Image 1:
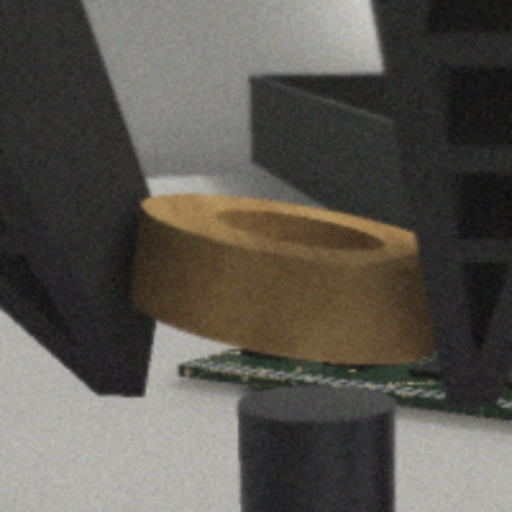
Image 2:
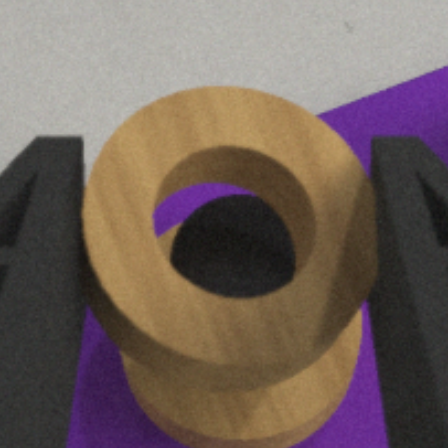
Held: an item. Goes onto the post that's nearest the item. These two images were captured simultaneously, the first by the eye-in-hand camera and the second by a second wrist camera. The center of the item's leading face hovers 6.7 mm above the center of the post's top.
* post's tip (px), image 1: [316, 402]
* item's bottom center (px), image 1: [285, 321]
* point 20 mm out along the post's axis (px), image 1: [311, 135]
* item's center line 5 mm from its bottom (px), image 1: [296, 254]
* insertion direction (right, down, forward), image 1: [0.00, 0.96, 0.26]
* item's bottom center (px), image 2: [219, 255]
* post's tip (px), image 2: [241, 258]
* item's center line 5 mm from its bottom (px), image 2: [230, 230]
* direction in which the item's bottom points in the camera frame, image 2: [-0.18, 0.36, 0.91]
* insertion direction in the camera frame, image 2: [0.00, 0.37, 0.93]
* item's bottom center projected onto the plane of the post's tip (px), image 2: [219, 285]
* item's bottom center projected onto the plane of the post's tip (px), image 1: [287, 409]
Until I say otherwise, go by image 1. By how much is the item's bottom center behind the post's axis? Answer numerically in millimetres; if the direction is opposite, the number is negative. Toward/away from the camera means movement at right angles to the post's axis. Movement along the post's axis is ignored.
-2.0
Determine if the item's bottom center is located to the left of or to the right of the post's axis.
left
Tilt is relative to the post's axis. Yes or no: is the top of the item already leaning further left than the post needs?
no
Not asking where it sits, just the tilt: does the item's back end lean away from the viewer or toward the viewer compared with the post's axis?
toward
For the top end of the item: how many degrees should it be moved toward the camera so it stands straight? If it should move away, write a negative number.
-2°
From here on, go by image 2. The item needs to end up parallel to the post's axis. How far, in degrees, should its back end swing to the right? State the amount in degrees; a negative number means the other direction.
-11
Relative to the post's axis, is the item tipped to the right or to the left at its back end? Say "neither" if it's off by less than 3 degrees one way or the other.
right
